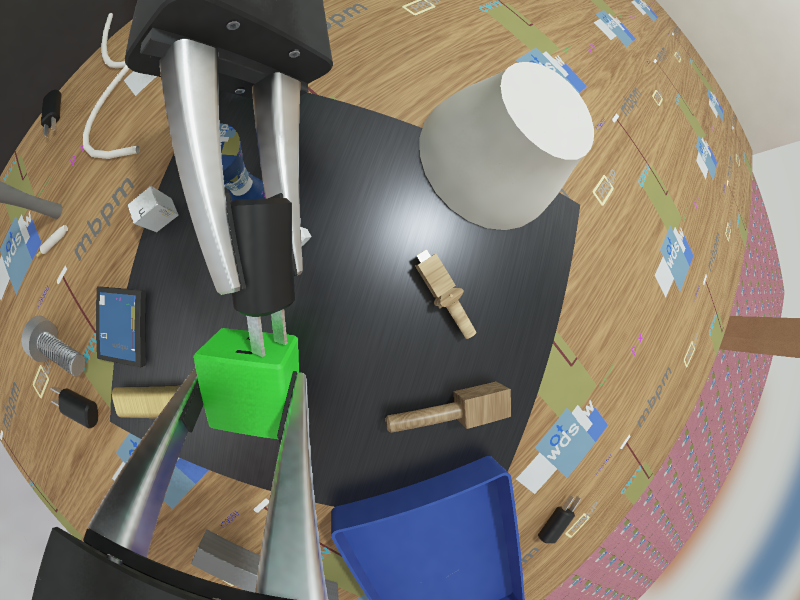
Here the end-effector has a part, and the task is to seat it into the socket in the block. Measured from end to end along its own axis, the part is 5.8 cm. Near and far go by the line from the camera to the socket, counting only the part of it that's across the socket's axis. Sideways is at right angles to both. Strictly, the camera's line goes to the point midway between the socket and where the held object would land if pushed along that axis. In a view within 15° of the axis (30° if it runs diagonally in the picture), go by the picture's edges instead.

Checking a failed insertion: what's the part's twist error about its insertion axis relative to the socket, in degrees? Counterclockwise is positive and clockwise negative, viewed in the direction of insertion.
-28.2°
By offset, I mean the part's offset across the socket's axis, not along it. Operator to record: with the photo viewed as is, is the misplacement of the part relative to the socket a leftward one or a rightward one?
Rightward
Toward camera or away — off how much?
8 mm toward the camera.
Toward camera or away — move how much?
8 mm away from the camera.
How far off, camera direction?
8 mm too close to the camera.
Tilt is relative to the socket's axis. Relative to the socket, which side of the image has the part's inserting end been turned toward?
Right
